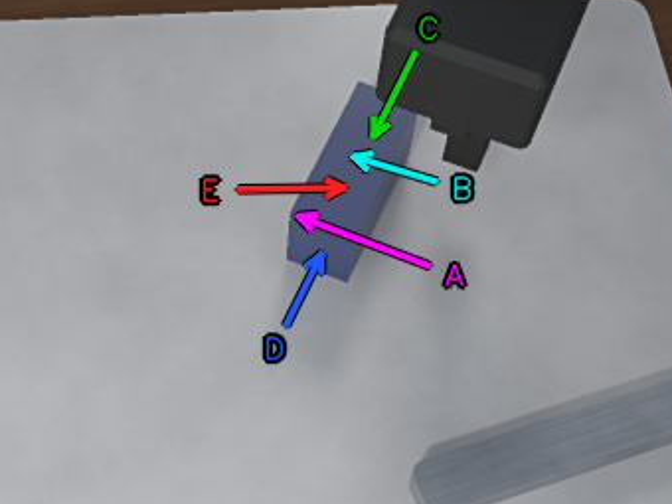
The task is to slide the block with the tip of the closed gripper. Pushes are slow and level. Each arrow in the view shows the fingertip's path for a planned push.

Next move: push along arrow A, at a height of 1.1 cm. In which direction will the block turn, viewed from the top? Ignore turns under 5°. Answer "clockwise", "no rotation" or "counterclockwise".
clockwise
